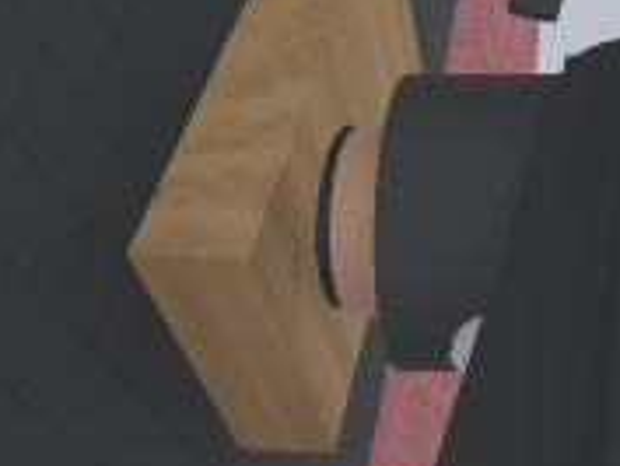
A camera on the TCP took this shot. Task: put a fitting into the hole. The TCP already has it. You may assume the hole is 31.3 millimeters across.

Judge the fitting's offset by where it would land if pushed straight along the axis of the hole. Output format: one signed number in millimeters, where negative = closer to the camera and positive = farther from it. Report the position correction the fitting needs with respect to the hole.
33.9

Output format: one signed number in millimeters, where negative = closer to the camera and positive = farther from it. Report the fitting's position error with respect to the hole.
-33.9

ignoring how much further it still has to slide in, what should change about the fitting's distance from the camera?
make it farther
